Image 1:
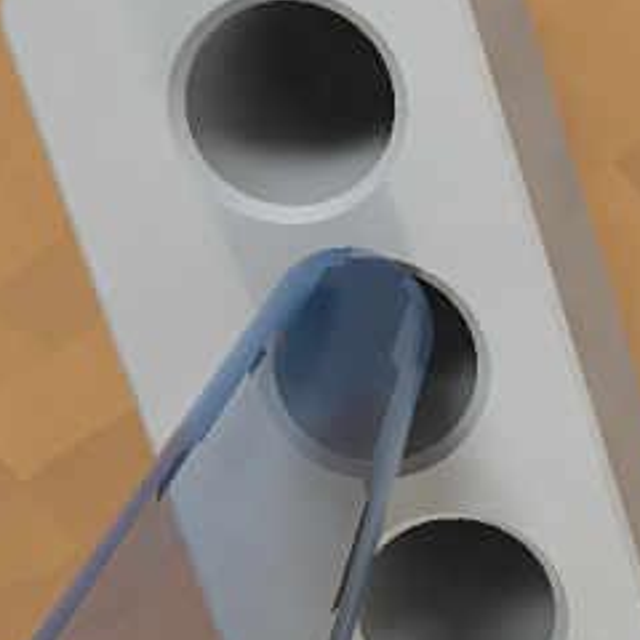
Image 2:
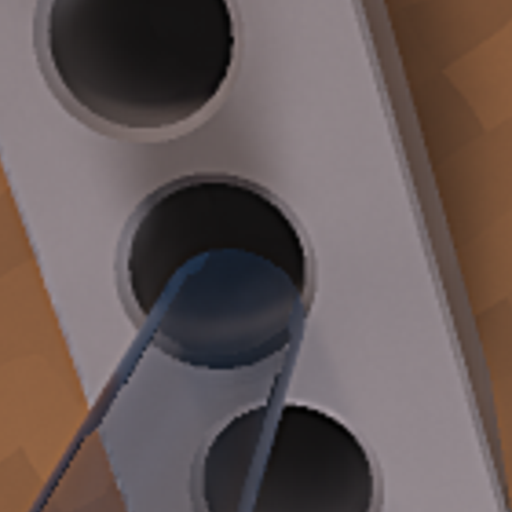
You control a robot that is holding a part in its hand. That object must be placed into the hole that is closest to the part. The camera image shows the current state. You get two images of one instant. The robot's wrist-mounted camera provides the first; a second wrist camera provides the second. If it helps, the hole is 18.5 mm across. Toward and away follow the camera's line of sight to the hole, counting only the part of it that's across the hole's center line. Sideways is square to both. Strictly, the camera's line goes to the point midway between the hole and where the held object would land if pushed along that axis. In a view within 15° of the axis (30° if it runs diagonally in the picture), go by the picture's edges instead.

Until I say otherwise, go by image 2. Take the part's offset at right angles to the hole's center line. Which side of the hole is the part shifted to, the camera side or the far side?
The far side, 3.0 mm.
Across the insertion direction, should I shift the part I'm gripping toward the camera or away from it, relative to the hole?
I should shift it toward the camera.
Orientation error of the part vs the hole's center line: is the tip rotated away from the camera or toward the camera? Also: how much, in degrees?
Toward, 4°
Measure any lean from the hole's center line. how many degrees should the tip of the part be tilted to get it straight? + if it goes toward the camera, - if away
-4°
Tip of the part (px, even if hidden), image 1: (349, 327)
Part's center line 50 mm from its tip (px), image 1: (224, 594)
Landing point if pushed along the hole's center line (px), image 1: (350, 324)
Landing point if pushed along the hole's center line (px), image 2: (234, 312)
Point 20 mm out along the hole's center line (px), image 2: (180, 338)
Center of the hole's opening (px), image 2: (215, 273)
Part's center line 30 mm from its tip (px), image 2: (172, 454)
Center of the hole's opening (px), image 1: (373, 370)
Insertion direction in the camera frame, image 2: [0.05, -0.24, 0.97]
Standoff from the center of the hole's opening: 0.6 mm
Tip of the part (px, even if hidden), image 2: (234, 314)
